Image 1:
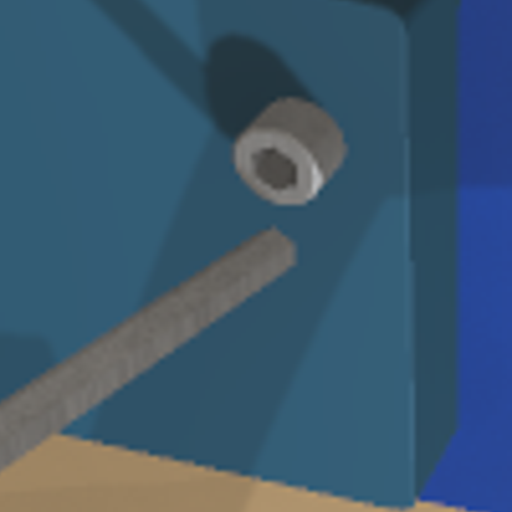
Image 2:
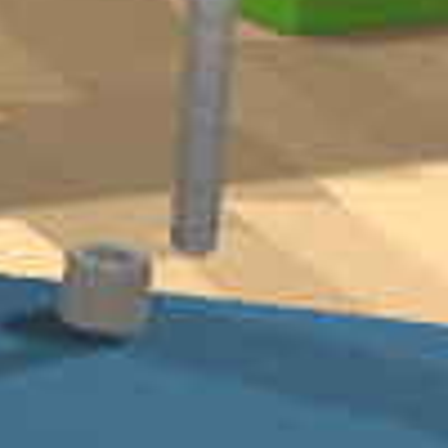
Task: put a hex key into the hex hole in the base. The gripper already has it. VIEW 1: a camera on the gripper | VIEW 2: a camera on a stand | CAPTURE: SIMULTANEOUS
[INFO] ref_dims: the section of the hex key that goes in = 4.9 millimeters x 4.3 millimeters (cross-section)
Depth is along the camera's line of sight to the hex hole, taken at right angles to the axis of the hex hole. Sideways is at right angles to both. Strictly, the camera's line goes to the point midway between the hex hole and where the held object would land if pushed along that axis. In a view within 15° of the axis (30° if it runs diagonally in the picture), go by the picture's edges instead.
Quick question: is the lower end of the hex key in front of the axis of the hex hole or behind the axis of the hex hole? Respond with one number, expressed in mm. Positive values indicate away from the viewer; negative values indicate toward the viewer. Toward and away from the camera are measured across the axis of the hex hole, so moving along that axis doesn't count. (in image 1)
+6.7
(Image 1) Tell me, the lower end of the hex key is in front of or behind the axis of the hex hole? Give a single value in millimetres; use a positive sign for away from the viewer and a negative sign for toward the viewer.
+6.7
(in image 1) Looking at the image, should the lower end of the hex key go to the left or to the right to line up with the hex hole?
left
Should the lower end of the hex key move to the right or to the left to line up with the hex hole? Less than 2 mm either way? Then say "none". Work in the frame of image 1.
left
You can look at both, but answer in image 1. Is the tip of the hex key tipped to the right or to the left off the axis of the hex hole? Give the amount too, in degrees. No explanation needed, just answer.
right, 11°
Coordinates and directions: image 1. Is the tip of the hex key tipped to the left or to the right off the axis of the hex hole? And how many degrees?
right, 11°
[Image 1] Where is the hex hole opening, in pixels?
x=274, y=169
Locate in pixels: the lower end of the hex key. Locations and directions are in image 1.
x=278, y=247
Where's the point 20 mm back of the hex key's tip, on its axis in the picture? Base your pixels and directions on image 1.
x=150, y=334
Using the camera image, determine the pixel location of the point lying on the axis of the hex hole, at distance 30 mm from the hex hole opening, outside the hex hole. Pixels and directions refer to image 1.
x=126, y=333
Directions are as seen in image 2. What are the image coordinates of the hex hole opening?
x=110, y=255
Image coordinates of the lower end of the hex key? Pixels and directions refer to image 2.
x=193, y=247
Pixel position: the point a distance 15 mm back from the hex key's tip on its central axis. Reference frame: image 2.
x=202, y=119
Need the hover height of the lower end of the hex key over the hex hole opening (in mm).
1.7 mm
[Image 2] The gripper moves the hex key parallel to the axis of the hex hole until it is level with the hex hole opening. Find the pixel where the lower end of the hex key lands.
x=191, y=263
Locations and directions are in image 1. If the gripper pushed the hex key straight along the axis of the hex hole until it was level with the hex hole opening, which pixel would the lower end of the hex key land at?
x=285, y=238
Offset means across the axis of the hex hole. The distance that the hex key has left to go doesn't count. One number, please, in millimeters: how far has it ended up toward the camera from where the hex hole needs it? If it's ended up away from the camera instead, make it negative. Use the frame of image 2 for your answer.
-1.0 mm
